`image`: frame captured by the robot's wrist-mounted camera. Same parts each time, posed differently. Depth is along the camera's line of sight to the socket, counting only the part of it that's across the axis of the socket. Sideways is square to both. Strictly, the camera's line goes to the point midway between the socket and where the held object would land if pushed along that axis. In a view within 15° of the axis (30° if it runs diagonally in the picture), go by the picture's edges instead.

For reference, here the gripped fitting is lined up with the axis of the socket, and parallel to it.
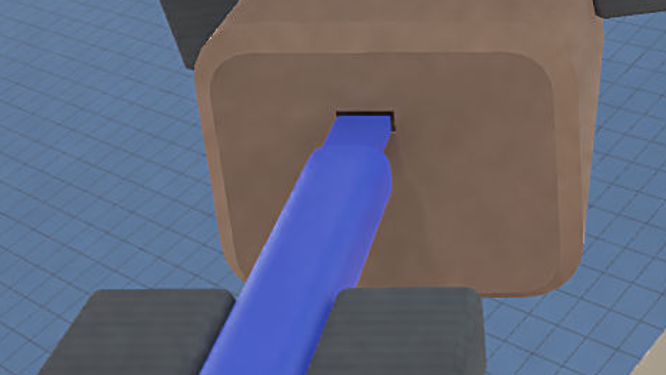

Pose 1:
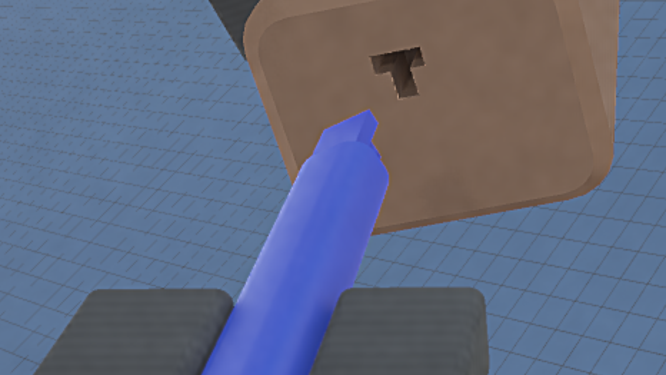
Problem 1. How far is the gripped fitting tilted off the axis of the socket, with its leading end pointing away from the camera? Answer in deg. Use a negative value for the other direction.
0

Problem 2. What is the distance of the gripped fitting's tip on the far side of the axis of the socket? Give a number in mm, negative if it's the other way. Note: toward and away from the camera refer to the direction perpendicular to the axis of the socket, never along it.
-0.4

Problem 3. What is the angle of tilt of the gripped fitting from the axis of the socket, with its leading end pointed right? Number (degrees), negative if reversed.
0
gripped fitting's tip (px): (360, 139)
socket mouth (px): (401, 74)
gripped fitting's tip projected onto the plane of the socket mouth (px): (391, 66)

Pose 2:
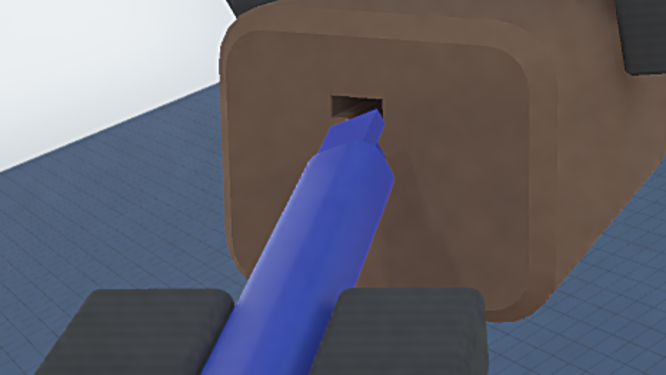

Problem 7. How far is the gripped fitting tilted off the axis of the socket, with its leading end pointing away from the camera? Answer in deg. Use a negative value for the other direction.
5

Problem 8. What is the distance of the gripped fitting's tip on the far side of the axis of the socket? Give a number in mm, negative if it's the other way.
-2.5

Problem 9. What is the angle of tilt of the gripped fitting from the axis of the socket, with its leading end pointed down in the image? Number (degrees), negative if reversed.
-18
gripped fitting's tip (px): (366, 137)
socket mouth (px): (357, 124)
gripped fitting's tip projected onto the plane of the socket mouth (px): (387, 126)

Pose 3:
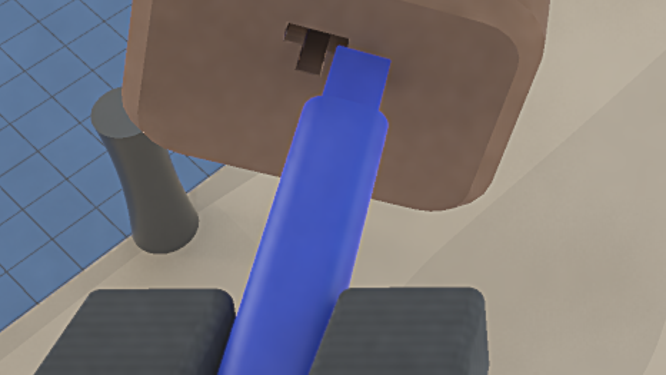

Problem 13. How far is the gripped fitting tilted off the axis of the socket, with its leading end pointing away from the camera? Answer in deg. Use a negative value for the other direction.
0

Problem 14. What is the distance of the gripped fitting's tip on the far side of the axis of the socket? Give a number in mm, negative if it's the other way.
0.4

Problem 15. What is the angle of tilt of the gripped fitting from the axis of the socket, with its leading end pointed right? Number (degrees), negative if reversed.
0
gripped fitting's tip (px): (359, 70)
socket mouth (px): (313, 52)
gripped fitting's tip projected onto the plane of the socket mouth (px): (359, 68)

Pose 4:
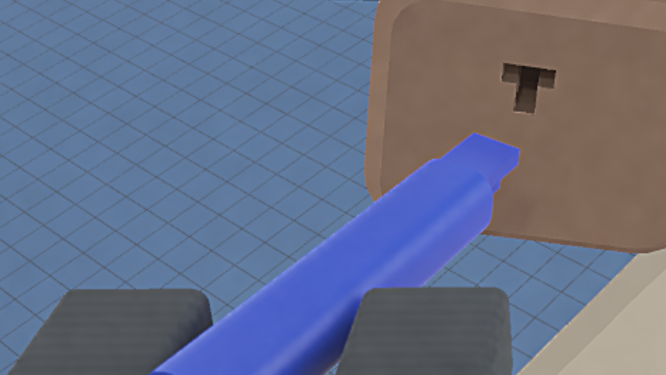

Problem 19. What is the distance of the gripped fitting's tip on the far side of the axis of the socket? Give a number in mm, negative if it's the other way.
0.7

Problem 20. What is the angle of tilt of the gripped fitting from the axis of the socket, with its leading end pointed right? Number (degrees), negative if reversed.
23
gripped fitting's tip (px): (495, 162)
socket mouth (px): (526, 90)
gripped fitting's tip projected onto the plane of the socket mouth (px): (510, 93)

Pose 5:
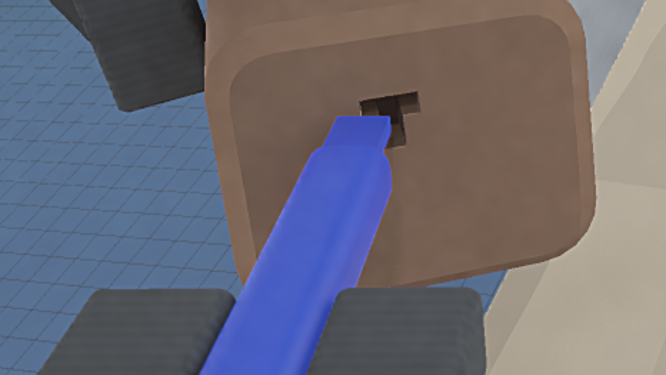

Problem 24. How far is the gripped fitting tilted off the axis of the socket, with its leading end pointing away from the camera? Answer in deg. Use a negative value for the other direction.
0

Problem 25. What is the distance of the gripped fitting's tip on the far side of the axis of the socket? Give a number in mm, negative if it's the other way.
0.4

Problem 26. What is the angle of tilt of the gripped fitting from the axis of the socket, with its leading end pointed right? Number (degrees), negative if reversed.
18
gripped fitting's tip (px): (366, 137)
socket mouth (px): (392, 122)
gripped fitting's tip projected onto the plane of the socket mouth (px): (365, 134)

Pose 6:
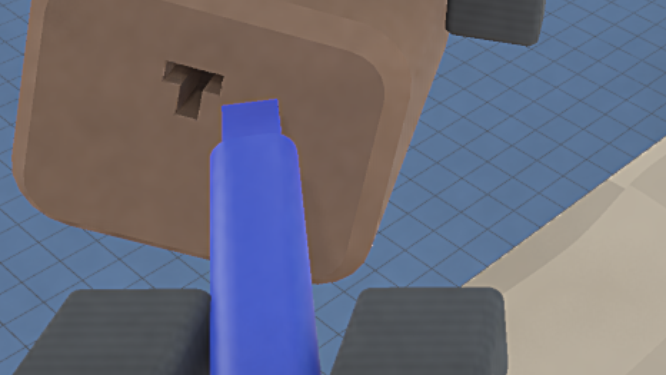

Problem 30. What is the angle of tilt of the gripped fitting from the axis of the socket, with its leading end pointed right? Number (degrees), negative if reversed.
-17
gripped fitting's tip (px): (252, 123)
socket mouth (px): (190, 93)
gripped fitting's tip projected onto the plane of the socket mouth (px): (265, 103)

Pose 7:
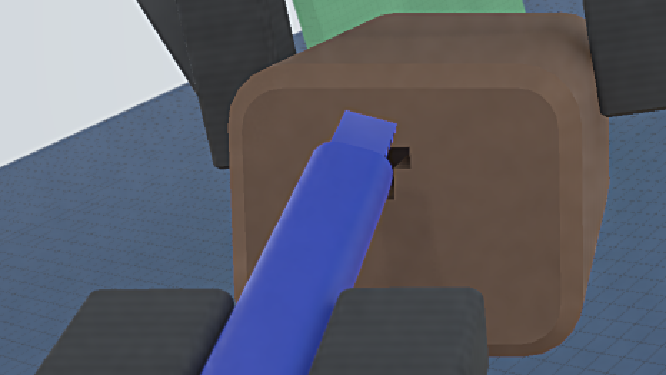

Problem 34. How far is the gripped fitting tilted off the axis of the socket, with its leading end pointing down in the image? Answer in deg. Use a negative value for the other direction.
-17

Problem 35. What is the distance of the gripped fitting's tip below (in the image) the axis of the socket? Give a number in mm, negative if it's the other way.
-4.8

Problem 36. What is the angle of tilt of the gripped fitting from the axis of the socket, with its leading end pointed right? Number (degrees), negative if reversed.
-1
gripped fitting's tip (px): (366, 137)
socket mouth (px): (383, 174)
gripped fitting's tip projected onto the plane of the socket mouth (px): (385, 121)
